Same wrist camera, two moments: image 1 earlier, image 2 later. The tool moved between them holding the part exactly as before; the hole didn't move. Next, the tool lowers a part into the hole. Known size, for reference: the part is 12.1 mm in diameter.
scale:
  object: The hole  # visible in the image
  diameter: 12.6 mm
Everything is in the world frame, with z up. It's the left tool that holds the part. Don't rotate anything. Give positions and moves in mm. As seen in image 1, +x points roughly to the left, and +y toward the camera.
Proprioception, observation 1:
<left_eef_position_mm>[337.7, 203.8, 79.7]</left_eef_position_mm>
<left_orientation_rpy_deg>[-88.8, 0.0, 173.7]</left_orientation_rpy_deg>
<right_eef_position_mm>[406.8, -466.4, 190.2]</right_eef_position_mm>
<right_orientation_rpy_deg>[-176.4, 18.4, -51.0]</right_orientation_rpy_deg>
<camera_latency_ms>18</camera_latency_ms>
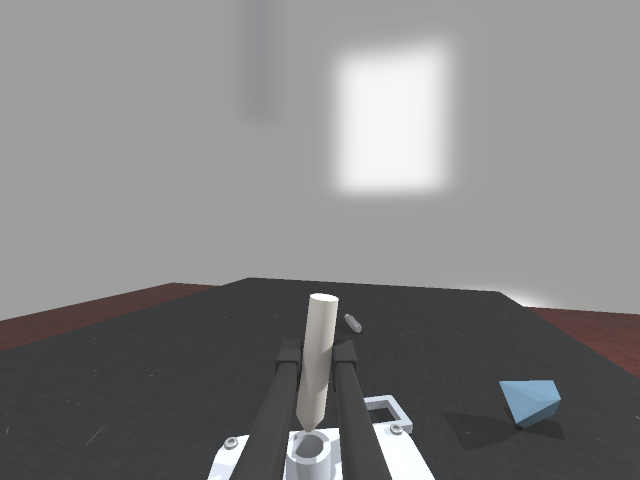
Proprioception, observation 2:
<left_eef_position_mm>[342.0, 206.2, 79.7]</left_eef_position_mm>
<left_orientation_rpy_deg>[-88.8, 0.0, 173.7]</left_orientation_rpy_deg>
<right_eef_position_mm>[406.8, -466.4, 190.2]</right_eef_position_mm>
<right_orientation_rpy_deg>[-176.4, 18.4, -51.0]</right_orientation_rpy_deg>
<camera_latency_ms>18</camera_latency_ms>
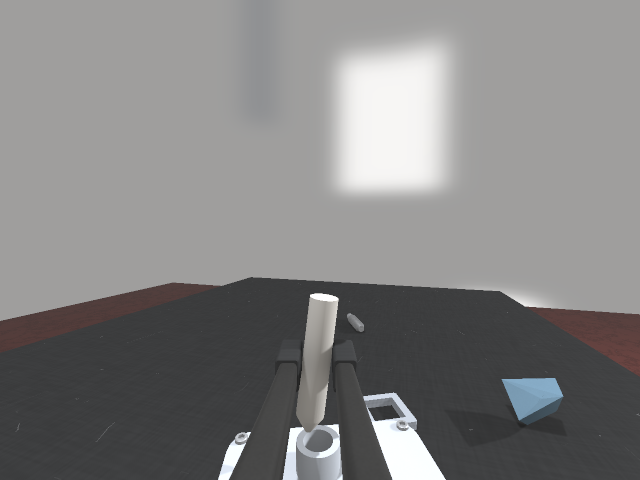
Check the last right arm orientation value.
[-176.4, 18.4, -51.0]
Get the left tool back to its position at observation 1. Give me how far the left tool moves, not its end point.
[-4.3, -2.4, 0.0]
